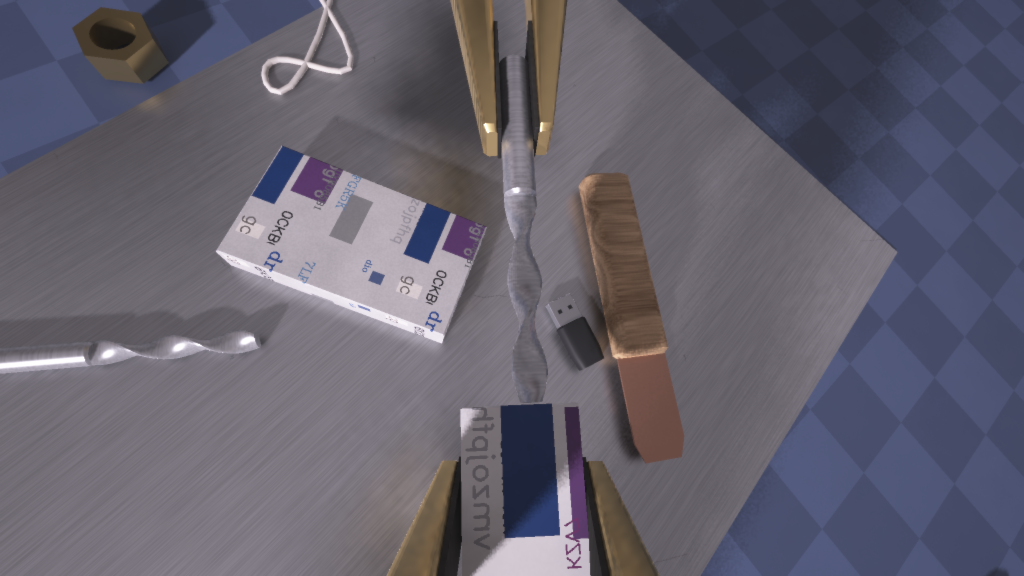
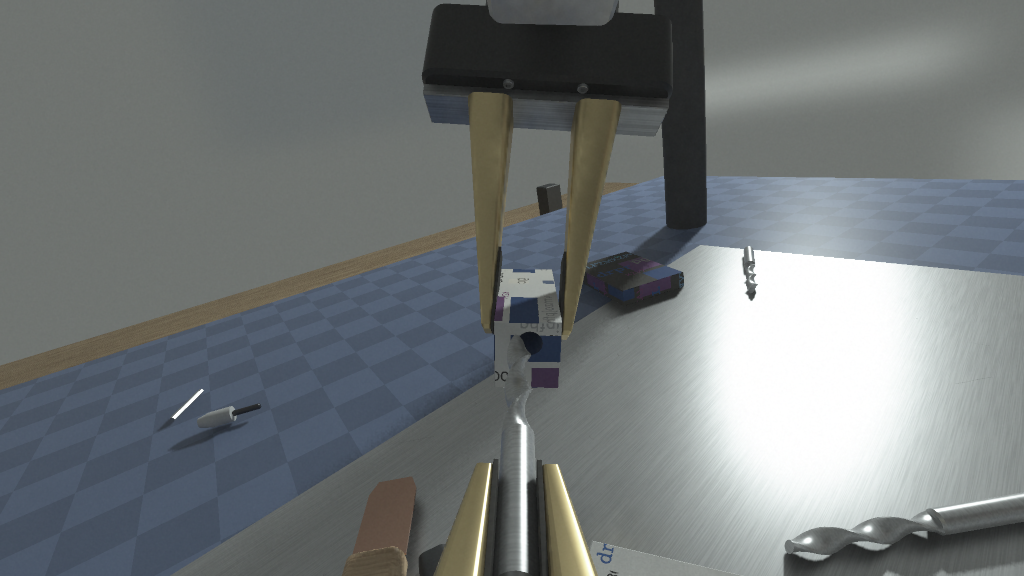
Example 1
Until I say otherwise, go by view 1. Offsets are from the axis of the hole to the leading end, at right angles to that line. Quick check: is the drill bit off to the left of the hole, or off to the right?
It's off to the right.
